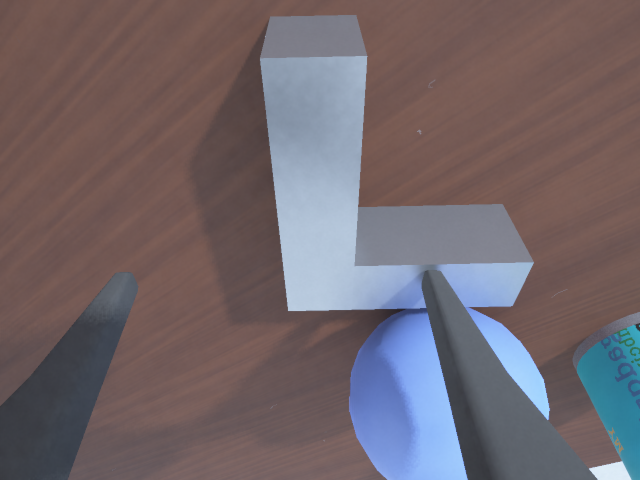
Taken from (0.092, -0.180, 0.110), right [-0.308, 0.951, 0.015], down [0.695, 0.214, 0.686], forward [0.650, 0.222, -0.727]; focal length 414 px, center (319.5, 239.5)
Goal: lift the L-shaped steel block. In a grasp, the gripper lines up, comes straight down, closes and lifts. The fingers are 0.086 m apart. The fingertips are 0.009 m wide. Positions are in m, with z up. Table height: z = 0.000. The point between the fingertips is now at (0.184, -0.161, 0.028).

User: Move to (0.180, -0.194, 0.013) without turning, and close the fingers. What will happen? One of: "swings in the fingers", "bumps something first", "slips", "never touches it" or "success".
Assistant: bumps something first

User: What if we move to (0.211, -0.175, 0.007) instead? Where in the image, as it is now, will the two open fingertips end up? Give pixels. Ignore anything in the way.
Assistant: (112, 276) and (344, 274)

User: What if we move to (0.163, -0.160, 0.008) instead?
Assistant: (162, 188) and (447, 187)

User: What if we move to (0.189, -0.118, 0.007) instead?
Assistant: (278, 269) and (511, 268)

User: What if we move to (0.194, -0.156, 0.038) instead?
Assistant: (142, 331) and (429, 329)
